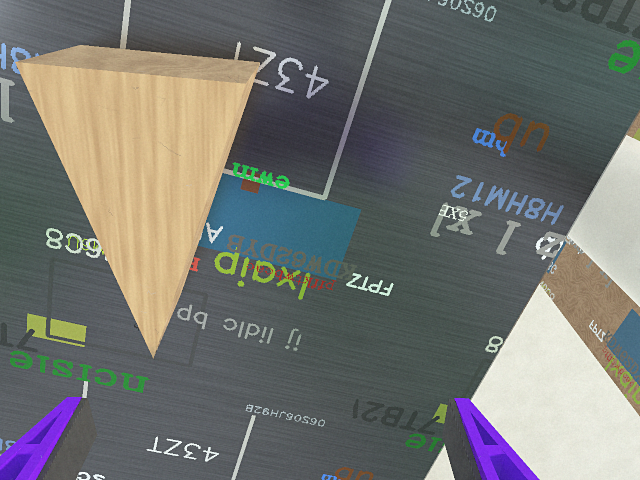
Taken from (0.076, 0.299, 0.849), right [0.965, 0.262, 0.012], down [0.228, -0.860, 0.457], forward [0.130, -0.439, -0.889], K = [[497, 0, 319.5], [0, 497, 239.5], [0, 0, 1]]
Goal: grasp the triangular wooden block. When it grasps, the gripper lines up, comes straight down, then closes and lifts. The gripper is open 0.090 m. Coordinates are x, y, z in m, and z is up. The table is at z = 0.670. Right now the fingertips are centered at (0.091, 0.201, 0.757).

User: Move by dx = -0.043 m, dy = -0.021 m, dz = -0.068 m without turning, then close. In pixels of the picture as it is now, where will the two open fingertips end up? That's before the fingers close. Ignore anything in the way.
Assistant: (46, 297) and (281, 298)

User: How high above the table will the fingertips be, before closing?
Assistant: 0.019 m

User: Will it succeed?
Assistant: Yes

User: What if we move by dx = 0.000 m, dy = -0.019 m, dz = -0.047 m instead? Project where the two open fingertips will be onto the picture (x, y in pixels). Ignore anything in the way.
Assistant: (142, 350) and (394, 351)

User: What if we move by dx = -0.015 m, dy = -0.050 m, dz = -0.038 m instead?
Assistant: (83, 424) and (330, 424)

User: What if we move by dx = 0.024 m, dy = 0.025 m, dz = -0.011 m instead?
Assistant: (211, 331) and (557, 333)
